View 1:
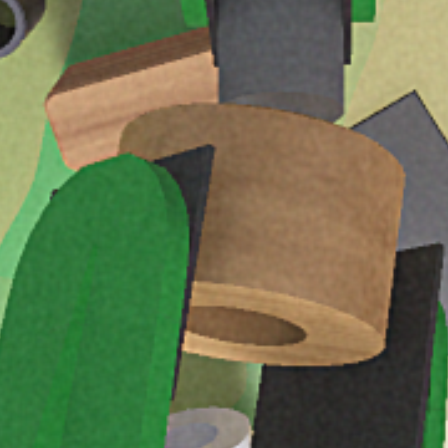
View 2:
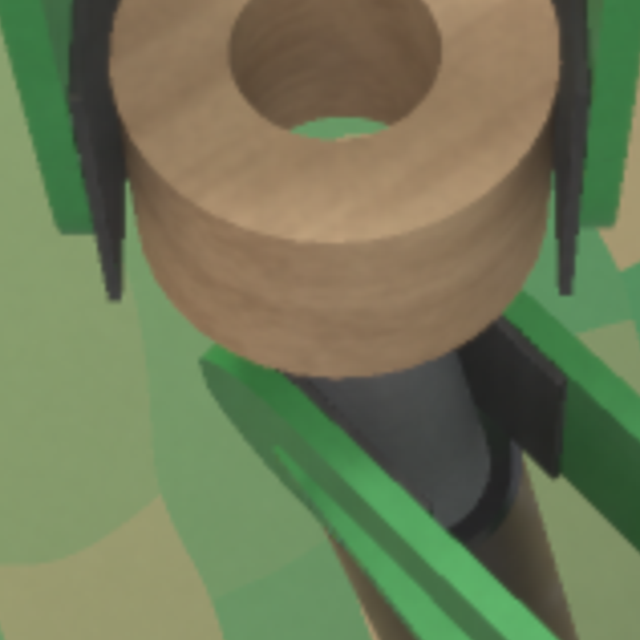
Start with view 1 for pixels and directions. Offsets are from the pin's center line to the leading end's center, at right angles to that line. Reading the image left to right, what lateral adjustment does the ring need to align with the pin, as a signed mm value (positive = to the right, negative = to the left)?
+2 mm

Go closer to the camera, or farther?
Farther.

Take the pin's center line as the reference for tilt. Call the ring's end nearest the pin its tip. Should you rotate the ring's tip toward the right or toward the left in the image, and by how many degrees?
Toward the left, 8.7°

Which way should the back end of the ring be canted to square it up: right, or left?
It should be canted right.

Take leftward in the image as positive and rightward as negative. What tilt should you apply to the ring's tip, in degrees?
8.7°

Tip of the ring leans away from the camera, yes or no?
Yes

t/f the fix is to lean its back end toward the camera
false
